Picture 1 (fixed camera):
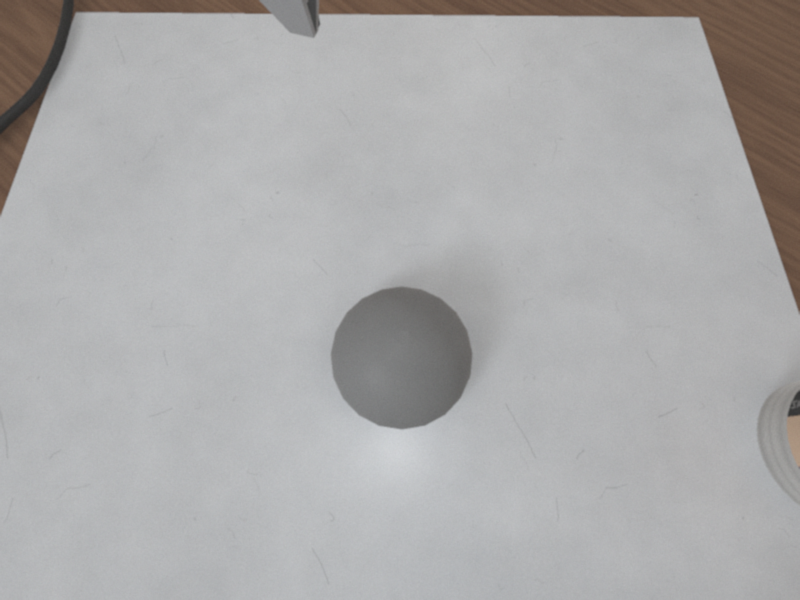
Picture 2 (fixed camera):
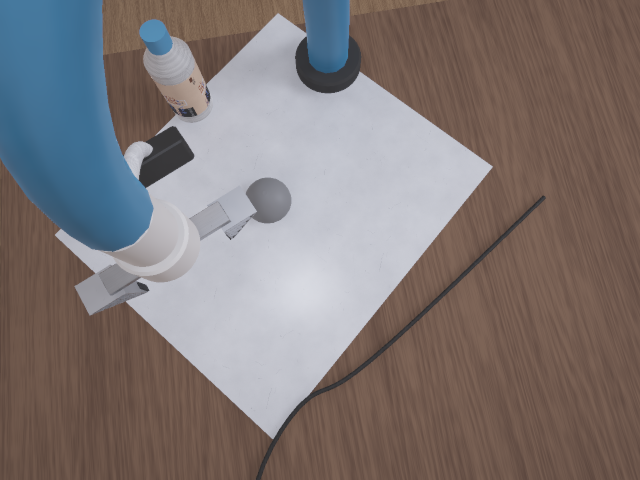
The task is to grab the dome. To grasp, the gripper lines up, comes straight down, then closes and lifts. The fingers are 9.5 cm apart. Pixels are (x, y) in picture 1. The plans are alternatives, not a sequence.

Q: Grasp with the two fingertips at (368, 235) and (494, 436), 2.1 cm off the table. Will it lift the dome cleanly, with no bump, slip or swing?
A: No.

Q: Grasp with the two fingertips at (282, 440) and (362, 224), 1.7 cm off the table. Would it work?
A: No.

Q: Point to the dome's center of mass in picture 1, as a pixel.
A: (401, 350)
